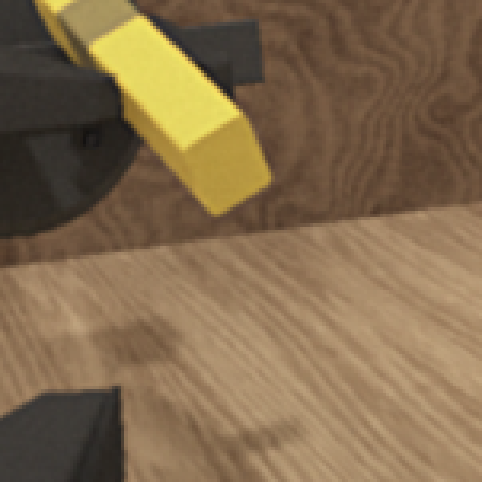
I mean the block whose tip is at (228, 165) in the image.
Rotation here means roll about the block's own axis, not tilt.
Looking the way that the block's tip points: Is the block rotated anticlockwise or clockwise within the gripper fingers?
Clockwise
